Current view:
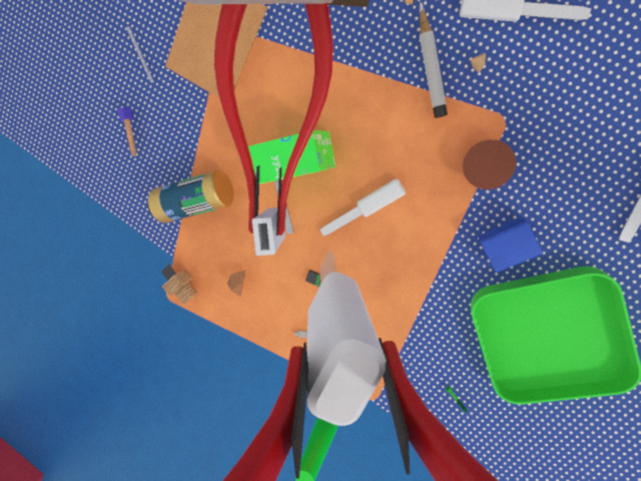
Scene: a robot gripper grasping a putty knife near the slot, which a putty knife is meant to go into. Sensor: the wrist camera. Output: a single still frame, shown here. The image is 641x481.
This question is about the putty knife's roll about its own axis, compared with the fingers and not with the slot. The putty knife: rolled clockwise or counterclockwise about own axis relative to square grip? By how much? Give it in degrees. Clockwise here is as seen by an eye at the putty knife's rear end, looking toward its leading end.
Clockwise, 31°
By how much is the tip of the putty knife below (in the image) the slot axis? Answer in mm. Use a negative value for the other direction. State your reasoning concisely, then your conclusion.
Leading end at [325, 258], slot at [263, 236]
Gap along the axis ≈ 0.2 mm
Pushed straight in, it lands at [325, 258]
Its miss has a component of 20.8 px down in the image
Scale that way ≈ 1.87 px/mm
Offset = 20.8 / 1.87 = 11.1 mm
Answer: +11.1
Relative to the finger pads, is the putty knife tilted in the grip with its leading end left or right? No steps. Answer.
Left
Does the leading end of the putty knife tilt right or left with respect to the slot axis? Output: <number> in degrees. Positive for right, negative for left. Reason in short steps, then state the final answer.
Leading end at [325, 258]
50 mm back along its center line: [331, 290]
If it were straight, that would be at [324, 287]
The difference has a component of 6.2 px right
At about 2.51 px/mm, that's 6.2 / 2.51 = 2.5 mm
Its rear end leans asin(2.5 / 50) = 3° that way, so its leading end points left
Answer: -3
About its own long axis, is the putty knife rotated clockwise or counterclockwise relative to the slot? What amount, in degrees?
Clockwise, 31°
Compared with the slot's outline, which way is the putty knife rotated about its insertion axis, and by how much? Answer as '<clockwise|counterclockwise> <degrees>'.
clockwise 31
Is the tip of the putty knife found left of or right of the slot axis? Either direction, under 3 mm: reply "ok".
Right
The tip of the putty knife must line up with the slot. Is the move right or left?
Left
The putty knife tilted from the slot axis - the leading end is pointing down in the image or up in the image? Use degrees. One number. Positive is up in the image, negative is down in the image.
+1
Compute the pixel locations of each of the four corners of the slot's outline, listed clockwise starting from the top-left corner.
[257, 223], [266, 222], [269, 249], [260, 250]
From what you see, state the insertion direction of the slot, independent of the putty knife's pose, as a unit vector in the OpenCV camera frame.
[0.04, -0.19, 0.98]
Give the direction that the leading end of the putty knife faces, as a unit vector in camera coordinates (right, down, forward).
[0.00, -0.21, 0.98]
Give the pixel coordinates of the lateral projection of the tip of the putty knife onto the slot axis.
[263, 236]
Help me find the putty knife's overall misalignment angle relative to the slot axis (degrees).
3°
